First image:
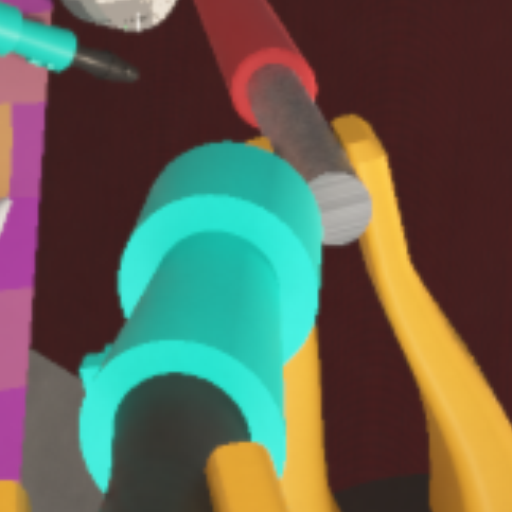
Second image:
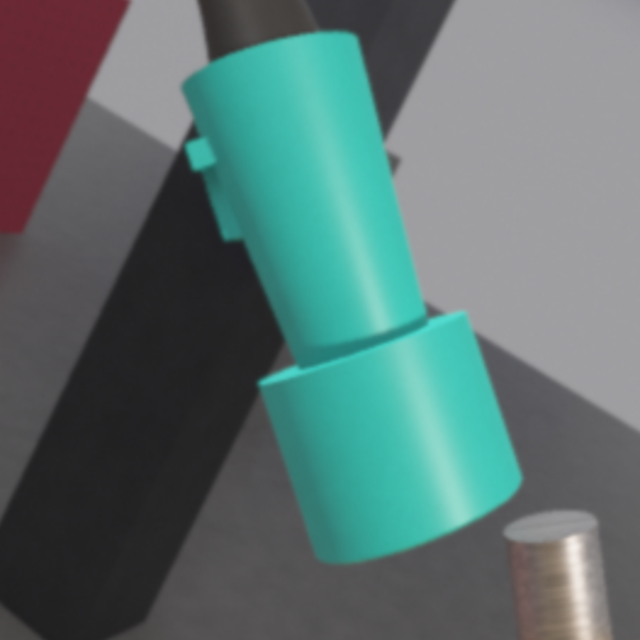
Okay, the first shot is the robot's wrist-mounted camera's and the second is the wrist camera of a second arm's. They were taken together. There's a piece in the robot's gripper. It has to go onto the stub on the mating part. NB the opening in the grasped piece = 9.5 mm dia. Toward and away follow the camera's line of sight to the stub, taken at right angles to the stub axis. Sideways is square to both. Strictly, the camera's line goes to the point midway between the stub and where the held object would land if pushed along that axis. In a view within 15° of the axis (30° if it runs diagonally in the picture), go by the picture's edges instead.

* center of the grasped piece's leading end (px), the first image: (232, 226)
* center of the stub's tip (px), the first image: (334, 209)
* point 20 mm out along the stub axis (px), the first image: (369, 277)
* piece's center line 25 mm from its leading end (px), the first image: (208, 324)
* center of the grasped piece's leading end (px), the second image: (421, 515)
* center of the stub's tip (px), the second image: (550, 525)
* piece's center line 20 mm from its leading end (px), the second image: (355, 319)
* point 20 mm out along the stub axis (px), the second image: (523, 317)
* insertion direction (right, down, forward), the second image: [0.13, 0.99, 0.01]
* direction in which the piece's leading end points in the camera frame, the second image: [0.32, 0.95, -0.01]
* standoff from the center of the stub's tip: 2.1 mm
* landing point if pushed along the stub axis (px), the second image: (423, 537)
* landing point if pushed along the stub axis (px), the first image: (230, 220)

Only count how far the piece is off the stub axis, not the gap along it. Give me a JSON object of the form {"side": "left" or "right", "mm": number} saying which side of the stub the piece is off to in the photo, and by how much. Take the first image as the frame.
{"side": "left", "mm": 11.9}

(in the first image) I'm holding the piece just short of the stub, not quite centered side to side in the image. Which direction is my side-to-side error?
Leftward.

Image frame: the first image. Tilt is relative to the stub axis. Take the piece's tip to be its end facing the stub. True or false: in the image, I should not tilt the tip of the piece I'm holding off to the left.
False

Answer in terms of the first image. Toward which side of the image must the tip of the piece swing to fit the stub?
Left

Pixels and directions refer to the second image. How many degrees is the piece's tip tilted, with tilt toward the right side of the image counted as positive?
11°

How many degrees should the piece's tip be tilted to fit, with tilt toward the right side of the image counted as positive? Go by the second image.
-11°

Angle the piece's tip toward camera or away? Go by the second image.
away

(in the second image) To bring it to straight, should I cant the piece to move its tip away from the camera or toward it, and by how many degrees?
Tip away from the camera, 2°
